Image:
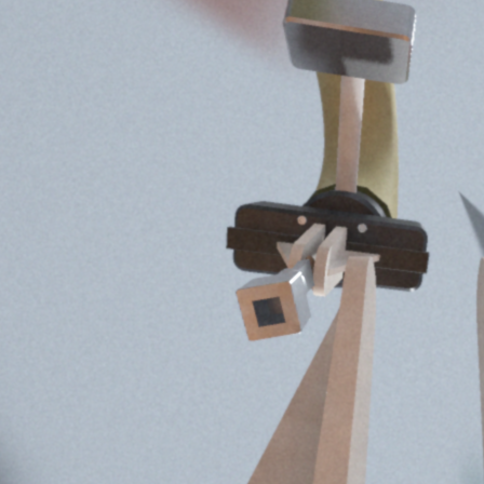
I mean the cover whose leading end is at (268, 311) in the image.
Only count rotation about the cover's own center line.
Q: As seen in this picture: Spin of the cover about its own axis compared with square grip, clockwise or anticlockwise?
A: anticlockwise
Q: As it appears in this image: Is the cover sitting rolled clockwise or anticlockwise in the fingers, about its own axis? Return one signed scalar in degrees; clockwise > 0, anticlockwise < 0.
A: -17.2
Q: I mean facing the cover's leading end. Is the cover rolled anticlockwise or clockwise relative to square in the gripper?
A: anticlockwise
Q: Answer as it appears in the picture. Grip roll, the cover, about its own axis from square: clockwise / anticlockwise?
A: anticlockwise
